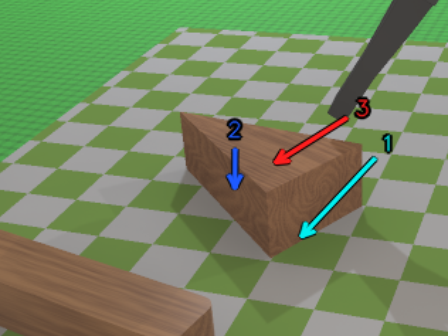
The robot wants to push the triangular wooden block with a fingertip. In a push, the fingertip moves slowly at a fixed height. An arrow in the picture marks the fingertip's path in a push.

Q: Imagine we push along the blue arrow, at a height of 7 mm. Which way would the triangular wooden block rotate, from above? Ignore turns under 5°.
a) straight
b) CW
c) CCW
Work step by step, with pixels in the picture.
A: The push goes from (235, 149) to (234, 187).
In the picture, it goes mostly down.
The center of mass is at (268, 178). Projected to the push's height, it's at (269, 195).
The push's line passes left of the center of mass.
Pushing down, left of the center of mass, turns it counterclockwise.
Answer: c
